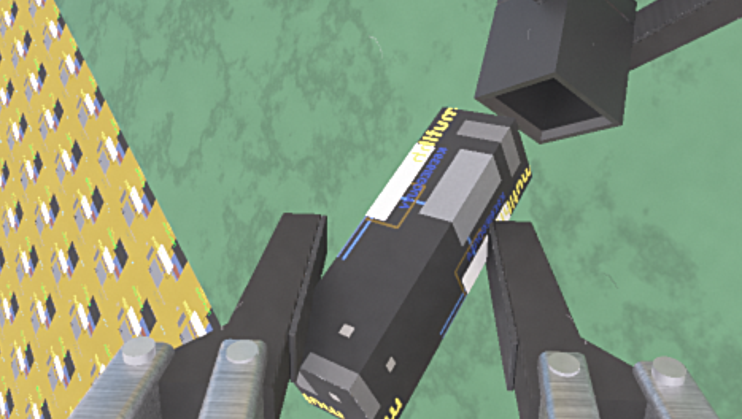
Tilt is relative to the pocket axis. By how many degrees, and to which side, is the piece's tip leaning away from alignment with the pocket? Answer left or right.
15.3 degrees, right
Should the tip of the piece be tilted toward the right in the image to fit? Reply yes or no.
no
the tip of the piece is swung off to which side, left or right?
right
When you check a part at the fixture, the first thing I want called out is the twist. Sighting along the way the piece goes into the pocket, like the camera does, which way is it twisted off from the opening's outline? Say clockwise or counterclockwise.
clockwise
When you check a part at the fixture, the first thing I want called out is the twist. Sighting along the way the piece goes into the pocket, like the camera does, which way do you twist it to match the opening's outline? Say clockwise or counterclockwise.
counterclockwise
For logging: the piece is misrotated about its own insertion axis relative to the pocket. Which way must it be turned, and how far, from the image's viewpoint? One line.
counterclockwise 24.2 degrees
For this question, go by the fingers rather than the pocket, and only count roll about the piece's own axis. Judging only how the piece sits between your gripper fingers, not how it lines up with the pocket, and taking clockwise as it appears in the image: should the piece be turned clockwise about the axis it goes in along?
Yes
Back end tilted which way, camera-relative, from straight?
Toward the camera.
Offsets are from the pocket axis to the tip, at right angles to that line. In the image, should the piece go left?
No
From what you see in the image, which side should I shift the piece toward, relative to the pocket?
The right
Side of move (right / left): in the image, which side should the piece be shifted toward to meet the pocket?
Right
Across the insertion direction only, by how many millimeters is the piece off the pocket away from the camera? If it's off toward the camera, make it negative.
-8 mm
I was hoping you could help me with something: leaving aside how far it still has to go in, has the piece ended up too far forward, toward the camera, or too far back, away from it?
forward
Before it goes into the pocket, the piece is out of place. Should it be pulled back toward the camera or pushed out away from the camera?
Pushed out
